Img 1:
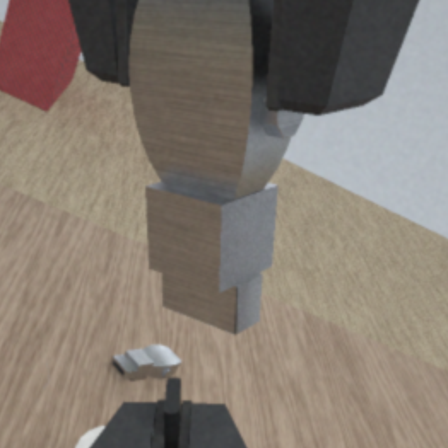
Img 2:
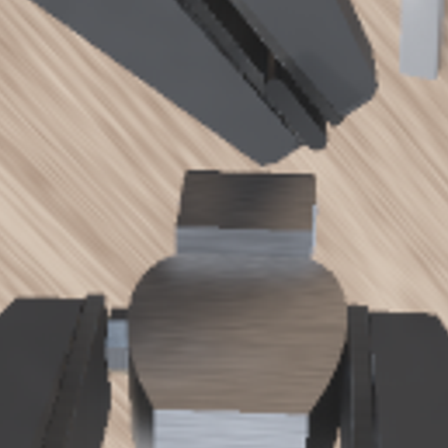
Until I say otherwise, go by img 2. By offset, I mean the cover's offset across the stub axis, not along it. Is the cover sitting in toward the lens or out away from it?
out
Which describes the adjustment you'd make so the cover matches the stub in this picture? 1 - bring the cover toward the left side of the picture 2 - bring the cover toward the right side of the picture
2
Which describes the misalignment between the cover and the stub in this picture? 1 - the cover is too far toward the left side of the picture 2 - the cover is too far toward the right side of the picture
1
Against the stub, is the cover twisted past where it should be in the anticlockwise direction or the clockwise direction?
anticlockwise
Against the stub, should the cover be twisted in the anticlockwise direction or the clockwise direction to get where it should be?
clockwise
